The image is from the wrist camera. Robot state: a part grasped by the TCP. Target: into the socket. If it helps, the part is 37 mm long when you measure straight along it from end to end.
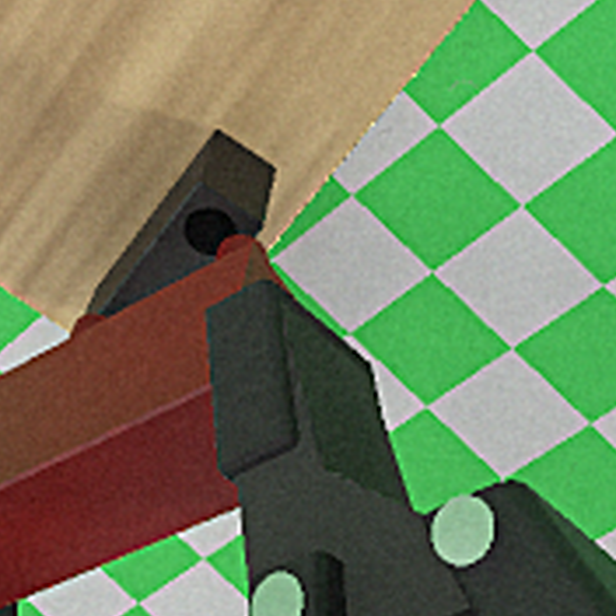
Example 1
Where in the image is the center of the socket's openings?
(160, 294)

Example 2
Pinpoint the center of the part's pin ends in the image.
(168, 294)

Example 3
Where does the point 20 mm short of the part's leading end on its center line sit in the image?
(133, 395)

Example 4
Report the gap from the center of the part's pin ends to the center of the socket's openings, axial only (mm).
2.9

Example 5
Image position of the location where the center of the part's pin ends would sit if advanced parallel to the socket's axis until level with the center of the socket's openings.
(172, 282)

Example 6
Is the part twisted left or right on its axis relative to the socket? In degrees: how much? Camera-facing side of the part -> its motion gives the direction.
21° right

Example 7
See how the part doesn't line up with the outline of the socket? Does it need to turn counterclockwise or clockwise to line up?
counterclockwise

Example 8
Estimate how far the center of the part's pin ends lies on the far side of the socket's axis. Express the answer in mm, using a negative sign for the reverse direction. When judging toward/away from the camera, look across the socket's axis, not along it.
-2.3

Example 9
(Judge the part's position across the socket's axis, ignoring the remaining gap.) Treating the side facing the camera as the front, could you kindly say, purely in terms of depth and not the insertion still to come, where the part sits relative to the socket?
In front of it

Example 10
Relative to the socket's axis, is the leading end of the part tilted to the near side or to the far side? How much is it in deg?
1° to the near side

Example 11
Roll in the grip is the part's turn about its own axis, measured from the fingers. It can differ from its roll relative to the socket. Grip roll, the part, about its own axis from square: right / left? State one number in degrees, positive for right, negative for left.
+1
